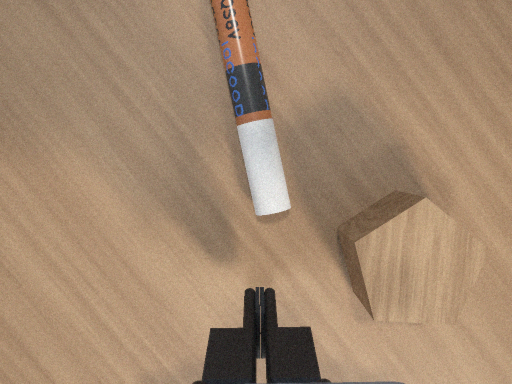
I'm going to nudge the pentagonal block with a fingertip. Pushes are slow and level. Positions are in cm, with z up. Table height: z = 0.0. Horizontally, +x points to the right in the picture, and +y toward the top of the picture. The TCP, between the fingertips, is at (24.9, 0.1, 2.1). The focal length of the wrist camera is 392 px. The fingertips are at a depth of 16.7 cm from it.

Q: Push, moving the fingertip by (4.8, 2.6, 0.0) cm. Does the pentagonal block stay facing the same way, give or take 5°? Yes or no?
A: No

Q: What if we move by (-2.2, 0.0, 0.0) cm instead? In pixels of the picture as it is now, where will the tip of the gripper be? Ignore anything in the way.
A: (207, 308)

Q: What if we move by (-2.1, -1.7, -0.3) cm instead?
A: (212, 344)

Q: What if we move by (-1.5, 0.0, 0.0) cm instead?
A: (225, 308)
